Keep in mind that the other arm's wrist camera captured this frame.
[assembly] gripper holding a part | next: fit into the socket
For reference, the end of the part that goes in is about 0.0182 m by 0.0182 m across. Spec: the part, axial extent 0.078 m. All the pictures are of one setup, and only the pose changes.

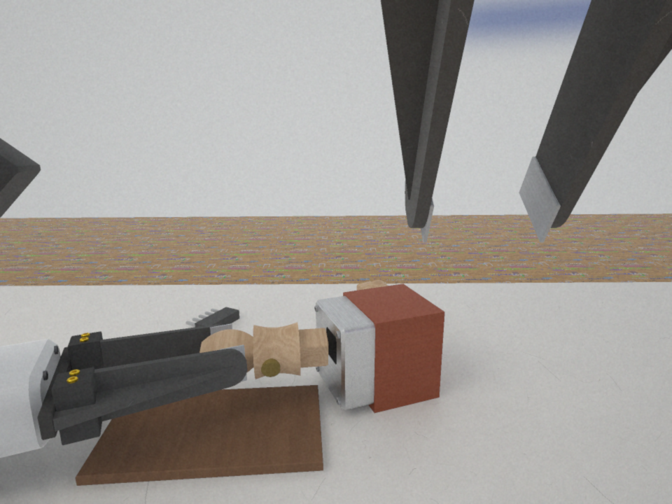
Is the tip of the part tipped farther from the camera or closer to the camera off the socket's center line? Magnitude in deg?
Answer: closer, 11°
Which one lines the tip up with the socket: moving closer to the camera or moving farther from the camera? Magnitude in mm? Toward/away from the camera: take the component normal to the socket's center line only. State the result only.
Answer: farther, 0.1 mm
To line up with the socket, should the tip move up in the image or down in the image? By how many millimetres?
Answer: up, 0.2 mm
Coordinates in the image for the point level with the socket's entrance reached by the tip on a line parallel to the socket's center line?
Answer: (331, 345)
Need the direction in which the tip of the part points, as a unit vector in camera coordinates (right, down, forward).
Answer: [0.99, -0.05, 0.12]

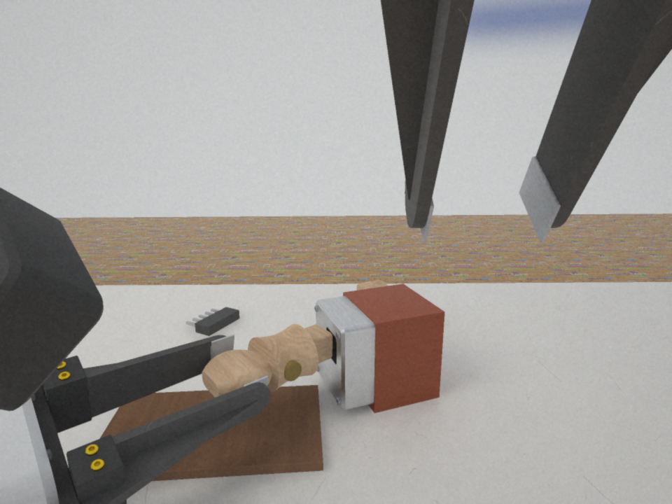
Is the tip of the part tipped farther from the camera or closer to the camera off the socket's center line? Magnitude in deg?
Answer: farther, 17°
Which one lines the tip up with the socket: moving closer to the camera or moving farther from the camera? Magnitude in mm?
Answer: closer, 1.4 mm
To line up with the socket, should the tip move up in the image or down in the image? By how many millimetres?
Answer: down, 3.7 mm
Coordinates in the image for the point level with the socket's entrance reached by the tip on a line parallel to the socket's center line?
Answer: (329, 339)
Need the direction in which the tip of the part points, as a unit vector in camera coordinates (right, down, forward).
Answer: [0.77, -0.19, 0.61]

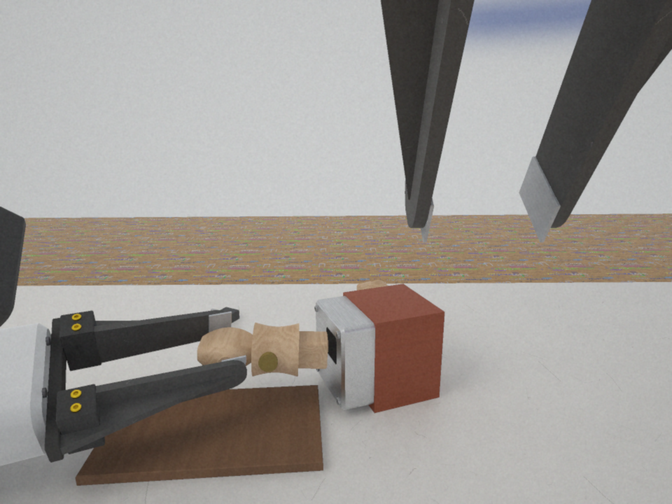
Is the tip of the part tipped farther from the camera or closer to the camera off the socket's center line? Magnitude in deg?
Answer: closer, 13°
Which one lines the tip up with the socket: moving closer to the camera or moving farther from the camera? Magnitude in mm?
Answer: farther, 3.4 mm
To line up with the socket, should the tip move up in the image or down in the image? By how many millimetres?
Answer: up, 2.2 mm
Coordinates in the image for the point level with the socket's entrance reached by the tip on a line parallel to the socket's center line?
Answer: (333, 348)
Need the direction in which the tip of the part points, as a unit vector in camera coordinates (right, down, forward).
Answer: [1.00, 0.03, 0.08]

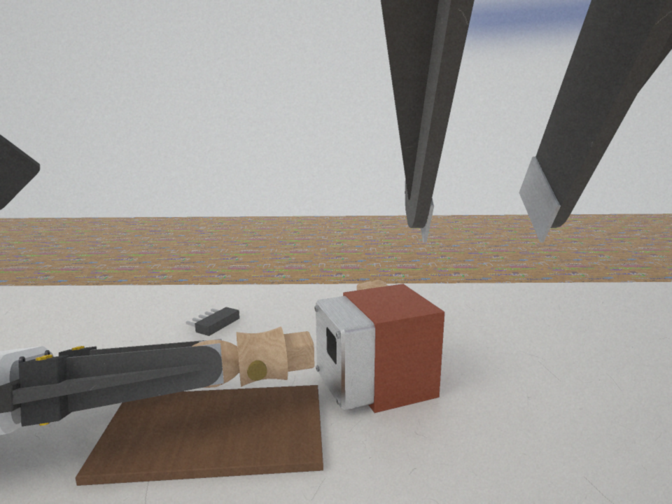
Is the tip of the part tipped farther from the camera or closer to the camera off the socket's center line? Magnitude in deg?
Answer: closer, 5°
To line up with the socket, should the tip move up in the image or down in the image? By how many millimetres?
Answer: up, 0.1 mm
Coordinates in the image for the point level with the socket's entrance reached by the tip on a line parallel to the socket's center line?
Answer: (331, 345)
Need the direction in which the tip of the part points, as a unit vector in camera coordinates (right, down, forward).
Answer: [0.97, -0.08, 0.23]

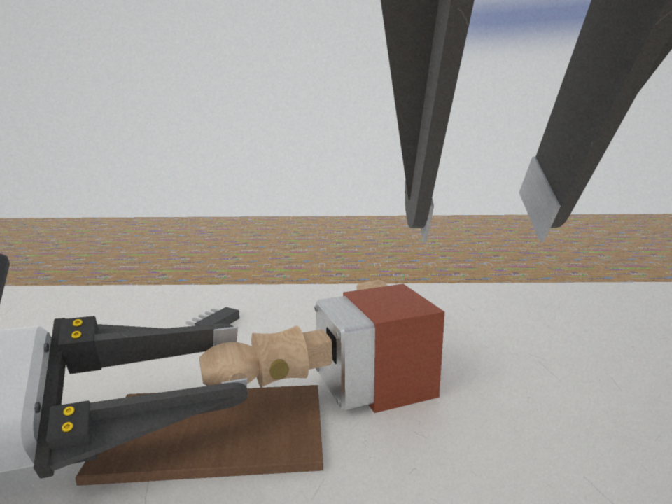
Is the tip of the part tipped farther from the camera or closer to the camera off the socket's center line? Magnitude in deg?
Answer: 0°
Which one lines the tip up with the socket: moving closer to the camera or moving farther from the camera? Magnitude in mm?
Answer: closer, 0.2 mm
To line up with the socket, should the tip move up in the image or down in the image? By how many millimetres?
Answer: up, 0.4 mm
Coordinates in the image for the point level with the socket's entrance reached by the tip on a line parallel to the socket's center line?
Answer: (331, 346)
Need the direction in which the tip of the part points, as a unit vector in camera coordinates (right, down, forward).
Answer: [0.94, -0.11, 0.33]

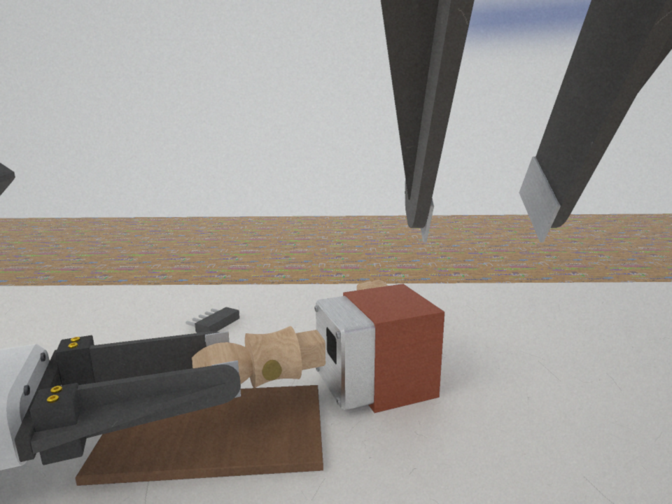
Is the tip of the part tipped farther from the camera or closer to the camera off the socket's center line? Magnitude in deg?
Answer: 0°
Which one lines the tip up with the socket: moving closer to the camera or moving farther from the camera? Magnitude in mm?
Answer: 0.0 mm
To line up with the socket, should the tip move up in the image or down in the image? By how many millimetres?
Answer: 0.0 mm
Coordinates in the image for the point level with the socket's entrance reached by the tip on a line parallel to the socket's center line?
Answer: (331, 345)
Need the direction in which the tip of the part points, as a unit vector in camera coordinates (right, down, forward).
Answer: [0.94, -0.10, 0.33]

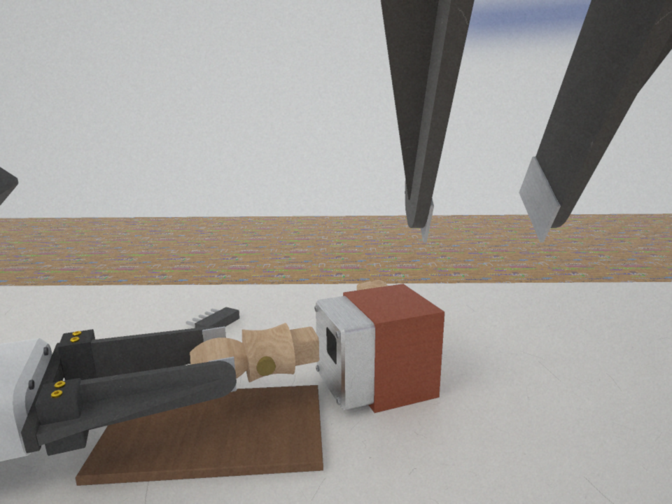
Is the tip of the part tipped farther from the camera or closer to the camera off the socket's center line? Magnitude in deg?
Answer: closer, 2°
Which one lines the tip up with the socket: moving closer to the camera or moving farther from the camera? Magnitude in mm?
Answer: closer, 8.7 mm
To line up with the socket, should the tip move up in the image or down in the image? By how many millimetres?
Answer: down, 2.9 mm
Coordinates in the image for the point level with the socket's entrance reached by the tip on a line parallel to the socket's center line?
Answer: (326, 341)
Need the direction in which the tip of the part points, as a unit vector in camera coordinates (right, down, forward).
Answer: [0.95, -0.11, 0.30]

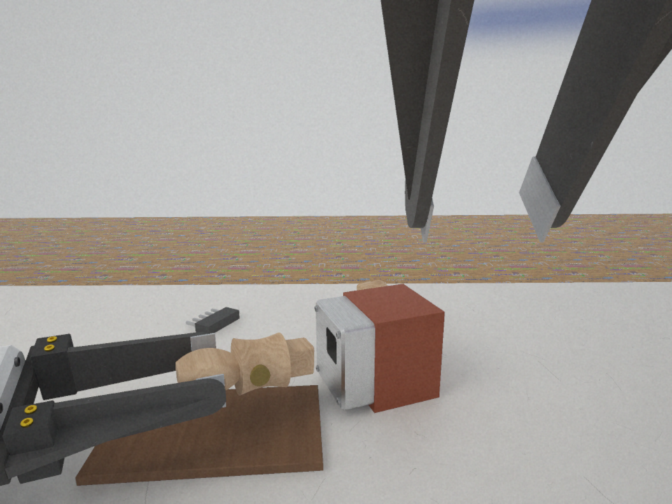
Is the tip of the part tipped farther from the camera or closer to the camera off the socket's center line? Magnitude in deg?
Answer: farther, 5°
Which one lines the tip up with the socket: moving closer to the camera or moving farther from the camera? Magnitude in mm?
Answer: farther, 2.6 mm
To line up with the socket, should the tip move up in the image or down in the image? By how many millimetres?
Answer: up, 3.5 mm
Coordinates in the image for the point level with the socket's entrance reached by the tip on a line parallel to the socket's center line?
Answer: (333, 350)
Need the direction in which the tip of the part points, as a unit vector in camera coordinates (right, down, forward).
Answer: [0.91, -0.05, 0.40]
